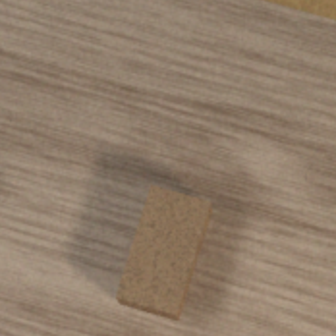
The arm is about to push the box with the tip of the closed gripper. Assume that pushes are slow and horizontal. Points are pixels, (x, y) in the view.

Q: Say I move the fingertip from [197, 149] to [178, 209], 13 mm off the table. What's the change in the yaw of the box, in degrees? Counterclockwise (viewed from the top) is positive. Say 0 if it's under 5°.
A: 0
